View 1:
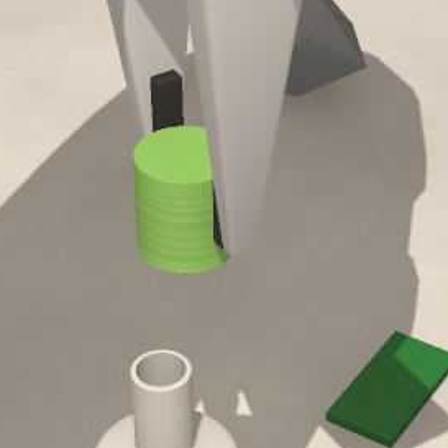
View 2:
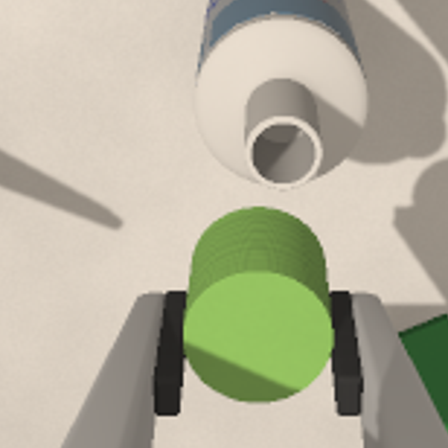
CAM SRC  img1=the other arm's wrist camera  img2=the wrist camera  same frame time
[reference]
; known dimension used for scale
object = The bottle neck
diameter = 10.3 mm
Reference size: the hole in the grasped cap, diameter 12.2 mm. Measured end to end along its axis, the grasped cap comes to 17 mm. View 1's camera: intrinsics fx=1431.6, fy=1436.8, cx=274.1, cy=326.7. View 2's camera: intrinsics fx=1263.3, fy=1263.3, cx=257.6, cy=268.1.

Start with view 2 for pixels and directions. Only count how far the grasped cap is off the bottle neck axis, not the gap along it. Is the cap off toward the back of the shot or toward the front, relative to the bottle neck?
Toward the back
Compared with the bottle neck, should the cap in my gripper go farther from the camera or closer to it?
It should go closer to the camera.
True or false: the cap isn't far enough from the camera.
False
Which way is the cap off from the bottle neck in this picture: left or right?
left
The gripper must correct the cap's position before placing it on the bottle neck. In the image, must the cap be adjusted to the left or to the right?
To the right
